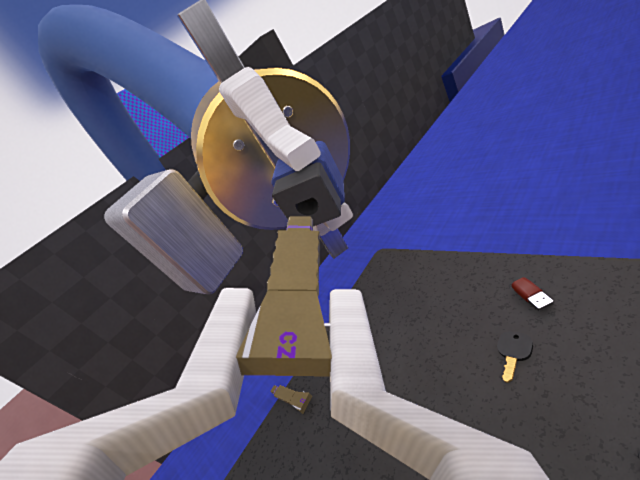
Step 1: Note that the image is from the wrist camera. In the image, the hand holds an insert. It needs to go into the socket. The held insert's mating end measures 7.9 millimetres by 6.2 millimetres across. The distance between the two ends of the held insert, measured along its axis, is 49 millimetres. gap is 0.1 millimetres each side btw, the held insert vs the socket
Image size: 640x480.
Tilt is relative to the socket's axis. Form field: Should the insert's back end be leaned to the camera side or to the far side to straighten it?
The back end should be leaned 4.0° to the far side.

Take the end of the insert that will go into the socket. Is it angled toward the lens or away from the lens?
Away from the lens

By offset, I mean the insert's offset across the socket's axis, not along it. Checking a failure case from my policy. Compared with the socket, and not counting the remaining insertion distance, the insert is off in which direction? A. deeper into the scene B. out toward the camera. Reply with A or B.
B

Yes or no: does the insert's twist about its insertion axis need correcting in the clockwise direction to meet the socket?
No

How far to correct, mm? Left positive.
-2 mm
